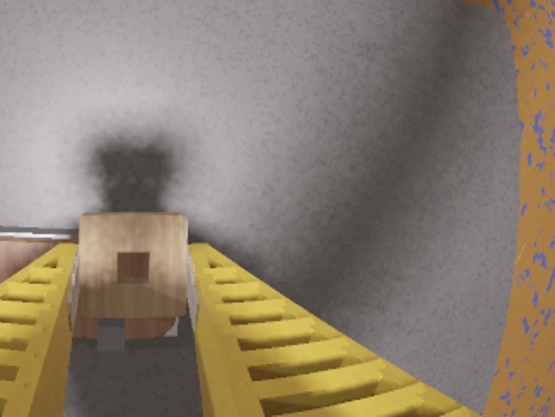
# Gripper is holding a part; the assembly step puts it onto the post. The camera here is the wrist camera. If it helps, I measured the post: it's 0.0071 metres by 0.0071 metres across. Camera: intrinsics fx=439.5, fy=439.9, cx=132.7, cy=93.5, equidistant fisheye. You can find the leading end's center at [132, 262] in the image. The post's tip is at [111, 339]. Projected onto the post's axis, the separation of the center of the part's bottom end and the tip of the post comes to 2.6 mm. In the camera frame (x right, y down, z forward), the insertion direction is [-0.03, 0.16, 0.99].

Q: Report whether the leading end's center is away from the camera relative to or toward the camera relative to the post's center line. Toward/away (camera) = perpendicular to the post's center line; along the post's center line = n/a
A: Toward
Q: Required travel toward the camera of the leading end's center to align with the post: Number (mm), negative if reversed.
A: -21.6
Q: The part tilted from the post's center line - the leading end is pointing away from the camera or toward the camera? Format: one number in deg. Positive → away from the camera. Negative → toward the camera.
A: 0.1
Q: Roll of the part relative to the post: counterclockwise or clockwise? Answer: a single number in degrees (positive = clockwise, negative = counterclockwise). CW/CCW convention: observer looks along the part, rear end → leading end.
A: -0.1
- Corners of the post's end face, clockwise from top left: [97, 326], [125, 326], [125, 351], [97, 351]
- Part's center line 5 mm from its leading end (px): [133, 266]
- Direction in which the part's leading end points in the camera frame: [-0.02, 0.16, 0.99]
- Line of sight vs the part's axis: 12.6°
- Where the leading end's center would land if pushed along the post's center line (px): [132, 259]
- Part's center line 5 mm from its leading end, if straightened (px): [133, 266]
